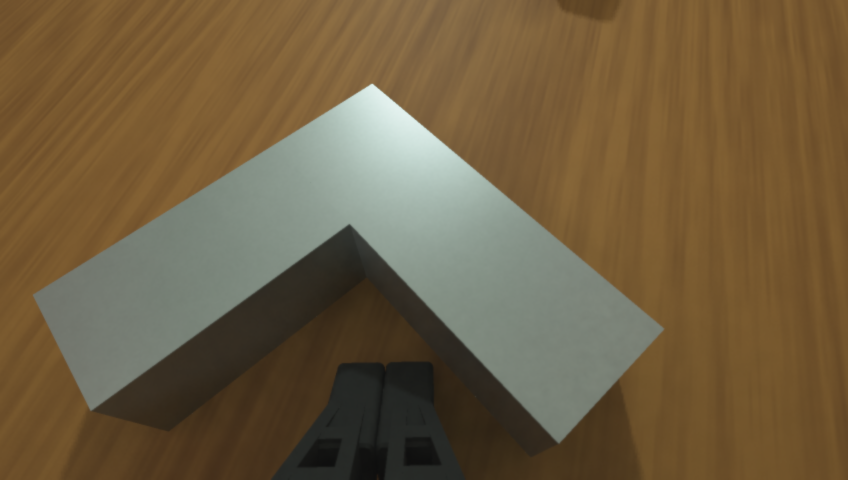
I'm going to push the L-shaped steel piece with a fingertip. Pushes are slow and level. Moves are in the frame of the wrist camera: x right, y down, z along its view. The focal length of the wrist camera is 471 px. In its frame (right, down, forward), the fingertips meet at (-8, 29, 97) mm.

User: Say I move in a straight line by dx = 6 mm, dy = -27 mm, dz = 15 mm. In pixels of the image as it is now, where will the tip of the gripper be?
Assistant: (415, 247)

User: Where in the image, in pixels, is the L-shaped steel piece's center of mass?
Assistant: (358, 266)

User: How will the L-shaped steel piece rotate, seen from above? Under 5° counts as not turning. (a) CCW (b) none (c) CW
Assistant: a

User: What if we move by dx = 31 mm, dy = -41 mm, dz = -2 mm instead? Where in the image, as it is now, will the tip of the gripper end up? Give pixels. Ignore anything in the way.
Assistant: (537, 177)

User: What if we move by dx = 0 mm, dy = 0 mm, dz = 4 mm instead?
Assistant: (388, 372)
